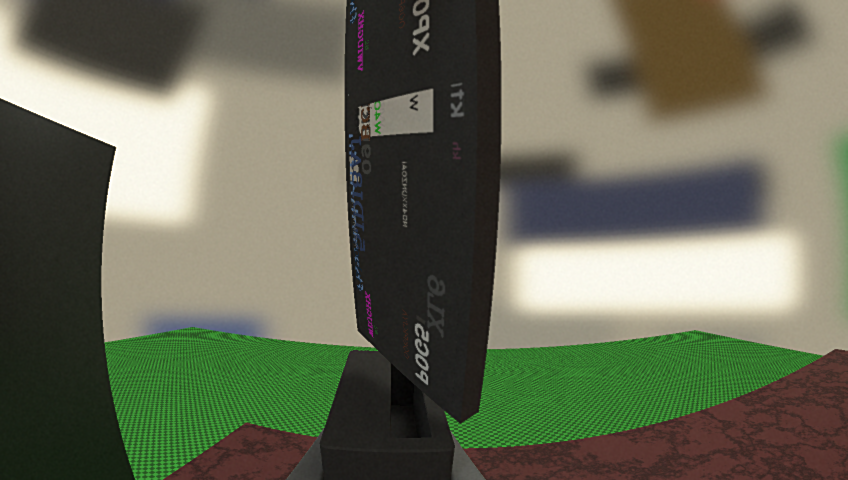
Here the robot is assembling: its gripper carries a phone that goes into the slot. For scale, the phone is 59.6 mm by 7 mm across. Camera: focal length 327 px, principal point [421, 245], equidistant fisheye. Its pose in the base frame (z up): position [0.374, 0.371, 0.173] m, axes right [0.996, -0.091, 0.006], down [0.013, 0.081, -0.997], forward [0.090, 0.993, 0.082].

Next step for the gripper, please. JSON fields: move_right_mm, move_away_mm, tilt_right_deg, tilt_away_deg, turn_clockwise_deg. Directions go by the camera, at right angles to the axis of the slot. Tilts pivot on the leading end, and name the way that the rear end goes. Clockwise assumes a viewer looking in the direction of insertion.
{"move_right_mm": -0.2, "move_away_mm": 7.3, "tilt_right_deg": 3, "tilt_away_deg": 15, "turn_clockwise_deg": 32}
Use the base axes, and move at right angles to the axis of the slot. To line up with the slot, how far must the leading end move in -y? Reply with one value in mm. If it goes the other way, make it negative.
-7.2
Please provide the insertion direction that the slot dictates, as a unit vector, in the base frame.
[-0.03, 0.12, -0.99]
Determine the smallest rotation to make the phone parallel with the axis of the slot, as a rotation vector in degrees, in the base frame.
[-15, 4, 1]
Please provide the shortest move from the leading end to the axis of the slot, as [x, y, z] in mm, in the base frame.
[0.2, 7.2, 0.9]
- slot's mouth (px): [406, 386]
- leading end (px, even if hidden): [407, 368]
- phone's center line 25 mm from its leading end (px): [405, 302]
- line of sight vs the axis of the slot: 63 degrees
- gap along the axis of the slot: 10.9 mm
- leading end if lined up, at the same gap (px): [407, 359]
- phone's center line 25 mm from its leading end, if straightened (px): [410, 295]
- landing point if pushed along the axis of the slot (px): [406, 396]
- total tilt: 15 degrees
